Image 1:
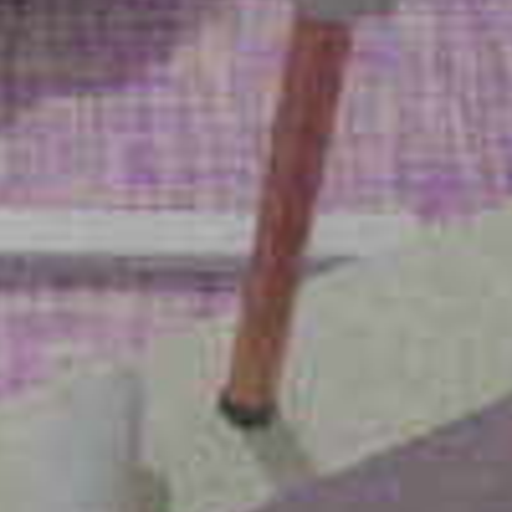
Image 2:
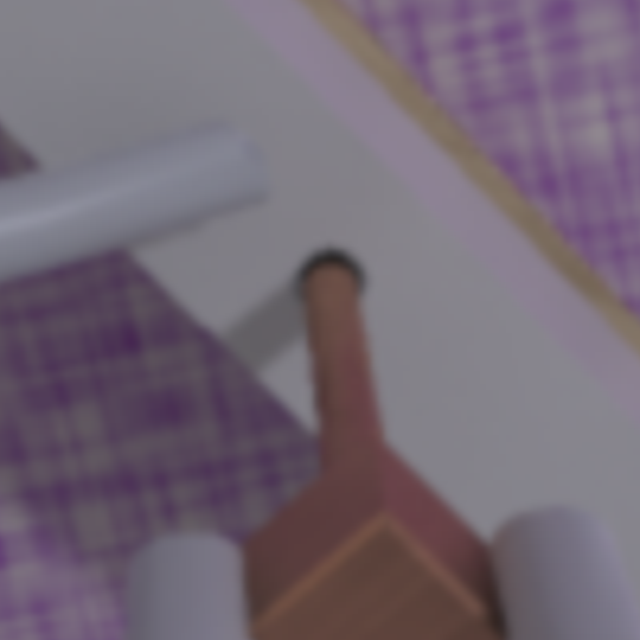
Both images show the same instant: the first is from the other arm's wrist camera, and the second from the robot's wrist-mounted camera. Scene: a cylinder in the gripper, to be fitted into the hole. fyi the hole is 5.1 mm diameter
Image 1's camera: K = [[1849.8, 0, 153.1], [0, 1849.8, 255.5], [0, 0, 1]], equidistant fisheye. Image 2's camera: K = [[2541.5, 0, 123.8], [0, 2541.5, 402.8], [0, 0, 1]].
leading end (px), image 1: (251, 388)
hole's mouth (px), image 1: (248, 403)
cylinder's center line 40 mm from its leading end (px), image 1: (324, 21)
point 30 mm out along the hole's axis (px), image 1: (299, 148)
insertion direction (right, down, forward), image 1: [-0.08, 0.67, 0.74]
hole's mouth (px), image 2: (329, 283)
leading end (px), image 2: (330, 292)
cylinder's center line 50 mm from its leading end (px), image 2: (368, 562)
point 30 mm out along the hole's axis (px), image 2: (349, 424)
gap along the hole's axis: 2.1 mm
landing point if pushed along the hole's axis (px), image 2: (329, 283)
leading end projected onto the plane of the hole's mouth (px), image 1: (248, 403)
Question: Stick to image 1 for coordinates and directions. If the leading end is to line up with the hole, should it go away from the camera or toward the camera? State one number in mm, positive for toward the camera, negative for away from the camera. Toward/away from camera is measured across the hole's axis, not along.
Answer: 0.0
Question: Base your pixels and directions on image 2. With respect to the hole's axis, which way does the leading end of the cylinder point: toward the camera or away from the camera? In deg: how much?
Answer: 0.0°
